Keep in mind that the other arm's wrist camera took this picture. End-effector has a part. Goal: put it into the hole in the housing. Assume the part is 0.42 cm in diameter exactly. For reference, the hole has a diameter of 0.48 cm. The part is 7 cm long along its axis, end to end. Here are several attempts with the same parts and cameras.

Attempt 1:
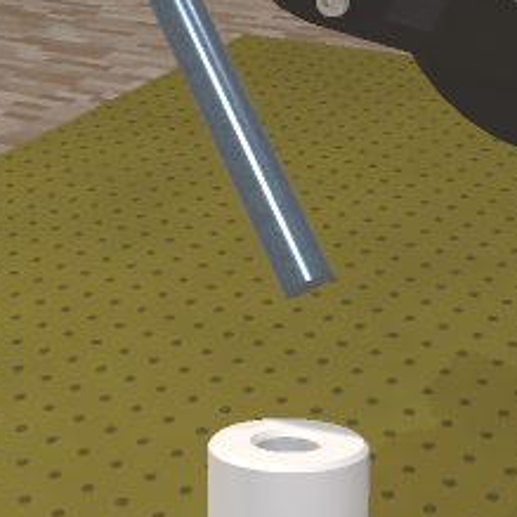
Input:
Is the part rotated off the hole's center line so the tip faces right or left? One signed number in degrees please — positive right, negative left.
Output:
25.5
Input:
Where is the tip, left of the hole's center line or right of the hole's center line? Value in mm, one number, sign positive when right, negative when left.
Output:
1
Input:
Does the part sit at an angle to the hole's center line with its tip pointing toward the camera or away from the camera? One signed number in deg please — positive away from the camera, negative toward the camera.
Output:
-22.6

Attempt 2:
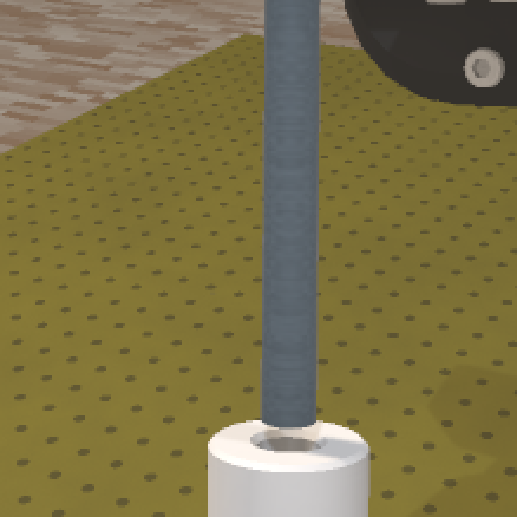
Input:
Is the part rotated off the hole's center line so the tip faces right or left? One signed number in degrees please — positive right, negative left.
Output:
0.0
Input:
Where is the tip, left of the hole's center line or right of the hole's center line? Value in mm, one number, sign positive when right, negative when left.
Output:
0
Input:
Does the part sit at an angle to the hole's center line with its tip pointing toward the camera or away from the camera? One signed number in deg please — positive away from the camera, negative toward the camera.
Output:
0.0

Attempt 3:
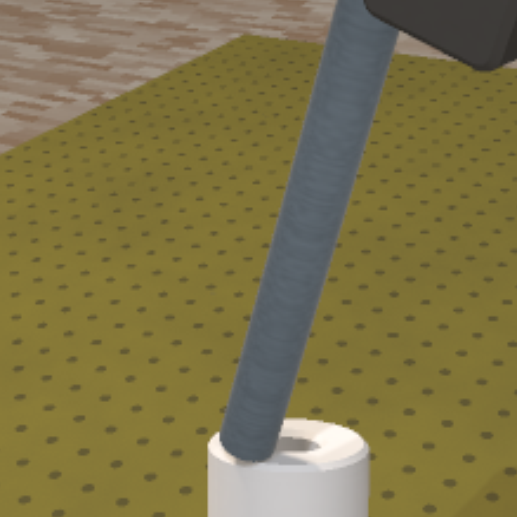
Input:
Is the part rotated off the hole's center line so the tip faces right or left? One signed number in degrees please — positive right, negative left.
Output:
-12.2
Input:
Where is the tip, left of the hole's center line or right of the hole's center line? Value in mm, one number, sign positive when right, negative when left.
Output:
-3
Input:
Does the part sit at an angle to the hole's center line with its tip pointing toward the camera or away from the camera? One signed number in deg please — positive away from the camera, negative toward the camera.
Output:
25.9
